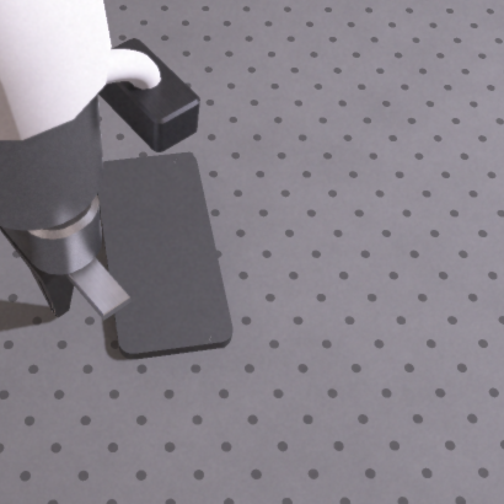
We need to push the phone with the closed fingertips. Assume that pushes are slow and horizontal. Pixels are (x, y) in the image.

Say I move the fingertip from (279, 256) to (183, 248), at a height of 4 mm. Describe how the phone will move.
It slides along with almost no turn.
